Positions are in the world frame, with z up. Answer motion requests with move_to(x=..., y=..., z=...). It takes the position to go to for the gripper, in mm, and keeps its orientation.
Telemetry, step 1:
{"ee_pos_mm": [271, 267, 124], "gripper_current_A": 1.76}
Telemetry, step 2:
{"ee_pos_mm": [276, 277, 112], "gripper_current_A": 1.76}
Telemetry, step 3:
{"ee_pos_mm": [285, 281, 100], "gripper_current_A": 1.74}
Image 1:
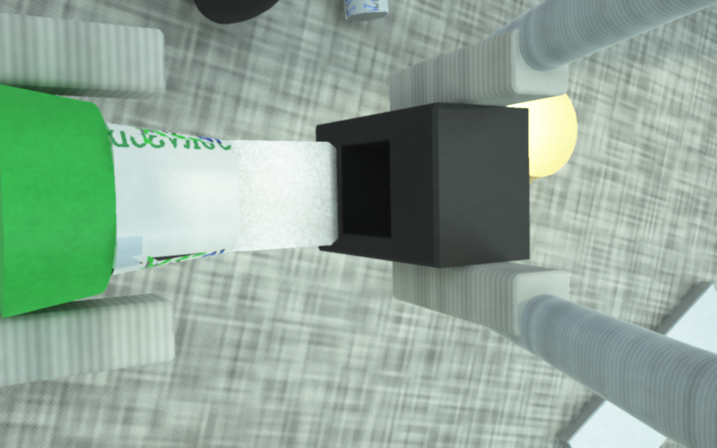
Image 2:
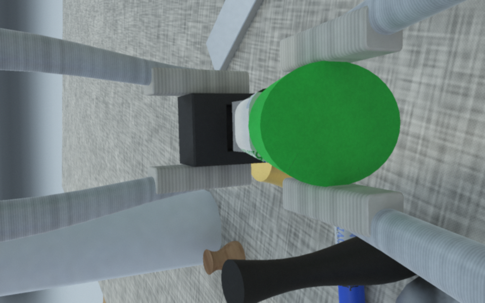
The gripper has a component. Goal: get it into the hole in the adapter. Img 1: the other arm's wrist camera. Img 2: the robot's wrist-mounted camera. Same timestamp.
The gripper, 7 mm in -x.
move_to(x=278, y=281, z=100)
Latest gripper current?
1.74 A
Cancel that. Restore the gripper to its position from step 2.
move_to(x=276, y=277, z=112)
